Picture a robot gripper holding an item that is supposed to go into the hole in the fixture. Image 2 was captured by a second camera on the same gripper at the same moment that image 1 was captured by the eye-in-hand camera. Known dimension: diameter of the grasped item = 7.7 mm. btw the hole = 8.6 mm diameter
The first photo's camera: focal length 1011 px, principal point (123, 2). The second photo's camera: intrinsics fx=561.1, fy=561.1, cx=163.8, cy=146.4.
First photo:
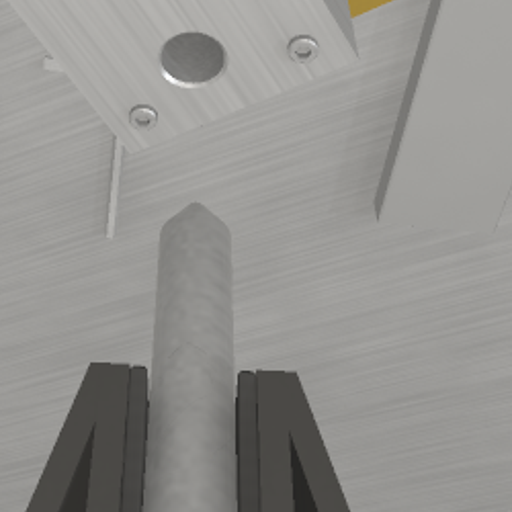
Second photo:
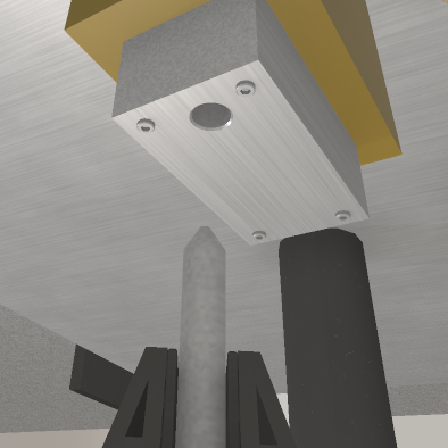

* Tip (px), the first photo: (195, 208)
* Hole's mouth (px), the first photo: (192, 60)
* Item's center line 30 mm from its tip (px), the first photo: (191, 448)
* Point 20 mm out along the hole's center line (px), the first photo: (189, 164)
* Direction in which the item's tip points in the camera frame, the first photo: [0.07, -0.51, 0.85]
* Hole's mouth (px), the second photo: (211, 117)
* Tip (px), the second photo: (204, 228)
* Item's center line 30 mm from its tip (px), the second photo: (201, 400)
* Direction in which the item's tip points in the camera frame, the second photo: [0.06, -0.83, 0.55]
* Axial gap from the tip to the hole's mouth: 27.2 mm
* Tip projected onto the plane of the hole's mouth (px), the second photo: (207, 117)
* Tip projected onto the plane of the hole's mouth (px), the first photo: (199, 60)
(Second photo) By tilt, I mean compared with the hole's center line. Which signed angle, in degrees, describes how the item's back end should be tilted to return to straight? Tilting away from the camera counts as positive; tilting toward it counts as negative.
-3°
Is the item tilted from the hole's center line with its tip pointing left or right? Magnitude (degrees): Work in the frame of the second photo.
0°
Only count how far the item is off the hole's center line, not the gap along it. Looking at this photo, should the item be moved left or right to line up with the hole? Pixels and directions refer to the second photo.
It should be moved right.
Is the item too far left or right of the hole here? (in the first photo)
right
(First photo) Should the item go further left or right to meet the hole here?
left
